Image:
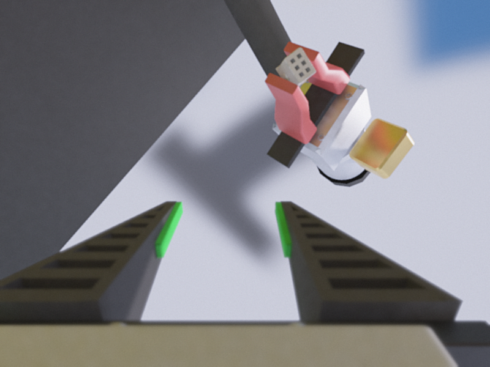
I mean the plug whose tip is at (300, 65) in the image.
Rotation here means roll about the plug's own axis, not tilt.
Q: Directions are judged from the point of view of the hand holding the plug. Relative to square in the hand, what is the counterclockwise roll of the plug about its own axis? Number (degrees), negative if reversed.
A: 22
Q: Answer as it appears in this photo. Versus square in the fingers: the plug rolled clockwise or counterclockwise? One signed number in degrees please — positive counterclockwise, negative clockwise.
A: -22
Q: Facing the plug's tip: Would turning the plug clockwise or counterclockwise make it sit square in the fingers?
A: Counterclockwise
